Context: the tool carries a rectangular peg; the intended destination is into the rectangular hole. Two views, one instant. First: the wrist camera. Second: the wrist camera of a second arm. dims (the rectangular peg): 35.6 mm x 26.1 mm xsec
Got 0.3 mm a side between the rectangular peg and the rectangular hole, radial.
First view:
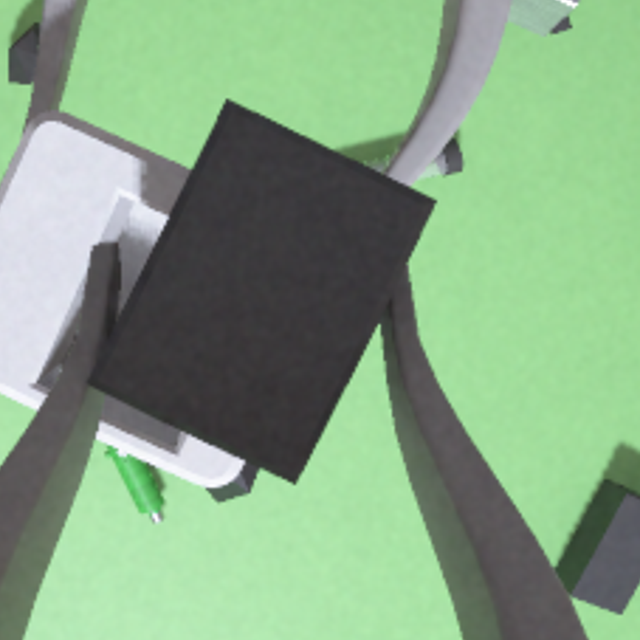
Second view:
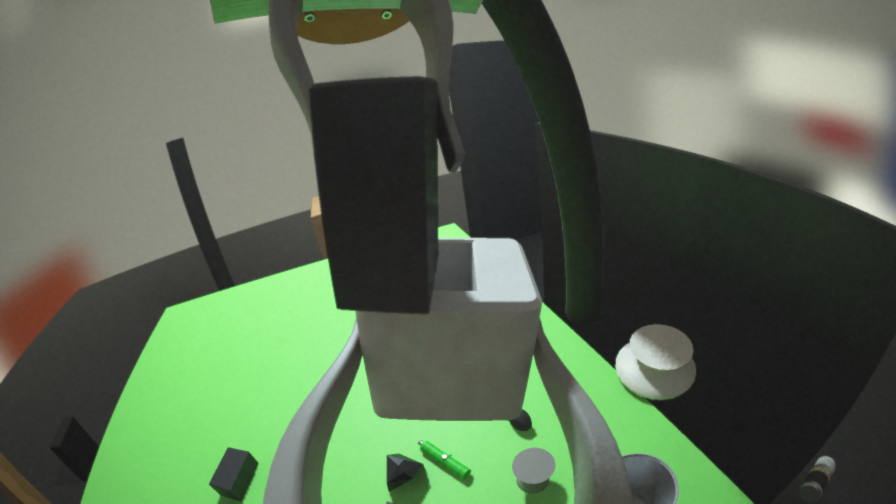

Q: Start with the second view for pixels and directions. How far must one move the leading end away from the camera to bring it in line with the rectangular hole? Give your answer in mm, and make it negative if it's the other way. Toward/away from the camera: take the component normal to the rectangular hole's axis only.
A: 15
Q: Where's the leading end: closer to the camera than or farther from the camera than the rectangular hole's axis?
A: Closer
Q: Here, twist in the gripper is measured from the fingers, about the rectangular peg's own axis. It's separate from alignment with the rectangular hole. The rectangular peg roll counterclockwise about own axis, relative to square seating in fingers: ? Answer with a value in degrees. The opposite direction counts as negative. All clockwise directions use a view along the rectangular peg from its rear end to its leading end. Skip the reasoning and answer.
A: -26
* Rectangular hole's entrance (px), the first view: (147, 323)
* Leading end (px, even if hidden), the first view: (257, 266)
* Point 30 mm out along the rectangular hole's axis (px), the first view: (125, 345)
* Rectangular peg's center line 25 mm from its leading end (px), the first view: (258, 275)
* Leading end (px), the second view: (393, 281)
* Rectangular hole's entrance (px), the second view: (436, 261)
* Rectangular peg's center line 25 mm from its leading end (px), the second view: (387, 206)
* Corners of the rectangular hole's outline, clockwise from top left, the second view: (405, 240), (472, 240), (477, 289), (392, 288)
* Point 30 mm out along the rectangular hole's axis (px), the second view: (436, 179)
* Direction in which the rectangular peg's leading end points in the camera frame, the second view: [0.00, 0.90, 0.44]
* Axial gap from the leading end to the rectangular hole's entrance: 1 mm
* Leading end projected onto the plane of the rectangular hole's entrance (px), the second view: (393, 285)
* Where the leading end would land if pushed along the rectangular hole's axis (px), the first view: (257, 265)
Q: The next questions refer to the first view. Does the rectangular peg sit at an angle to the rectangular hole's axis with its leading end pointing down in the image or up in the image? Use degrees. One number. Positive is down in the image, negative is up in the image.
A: 0
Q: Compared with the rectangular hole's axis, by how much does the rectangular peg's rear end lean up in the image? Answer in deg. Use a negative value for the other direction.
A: 0
